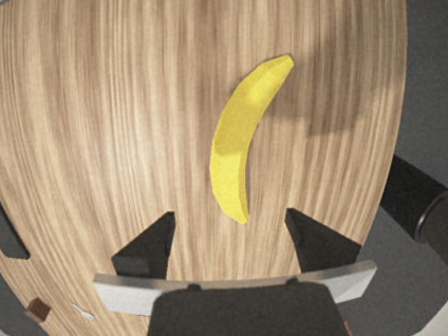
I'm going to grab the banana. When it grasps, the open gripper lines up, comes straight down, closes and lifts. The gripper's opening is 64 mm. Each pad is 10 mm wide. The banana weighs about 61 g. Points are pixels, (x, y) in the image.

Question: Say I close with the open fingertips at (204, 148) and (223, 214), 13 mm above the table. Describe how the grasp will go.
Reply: A finger hits the banana on the way in.
